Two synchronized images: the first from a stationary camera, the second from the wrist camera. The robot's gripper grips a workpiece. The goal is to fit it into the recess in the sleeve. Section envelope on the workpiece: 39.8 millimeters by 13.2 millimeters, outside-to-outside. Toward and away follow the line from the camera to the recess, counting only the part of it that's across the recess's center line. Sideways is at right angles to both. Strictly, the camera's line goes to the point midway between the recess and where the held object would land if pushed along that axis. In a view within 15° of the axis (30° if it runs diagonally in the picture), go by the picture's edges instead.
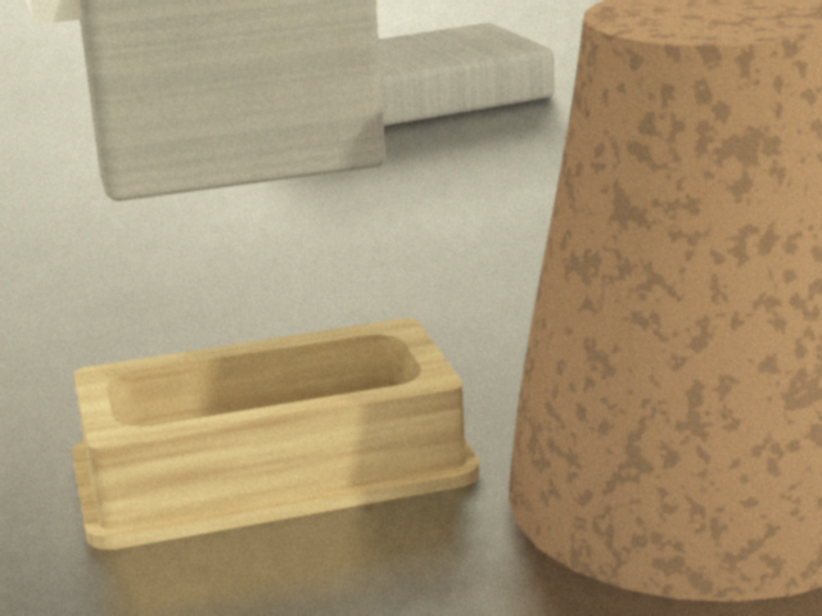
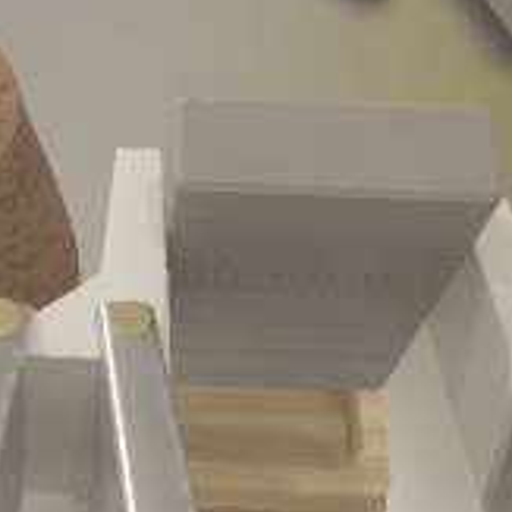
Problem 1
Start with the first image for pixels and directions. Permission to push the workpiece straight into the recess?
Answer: Yes. It's lined up and straight, so guide it straight in.
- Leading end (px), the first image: (243, 172)
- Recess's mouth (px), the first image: (264, 378)
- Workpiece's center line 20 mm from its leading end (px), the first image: (230, 34)
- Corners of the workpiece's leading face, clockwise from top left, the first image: (104, 177), (363, 144), (382, 166), (113, 202)
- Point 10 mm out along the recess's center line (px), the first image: (258, 317)
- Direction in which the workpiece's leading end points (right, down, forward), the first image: [0.05, 0.92, 0.39]
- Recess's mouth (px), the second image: (236, 409)
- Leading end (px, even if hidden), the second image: (261, 348)
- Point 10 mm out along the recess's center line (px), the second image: (243, 391)
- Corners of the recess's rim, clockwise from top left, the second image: (113, 352), (355, 362), (366, 469), (111, 458)
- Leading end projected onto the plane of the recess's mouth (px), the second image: (237, 411)
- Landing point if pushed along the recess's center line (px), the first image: (262, 377)
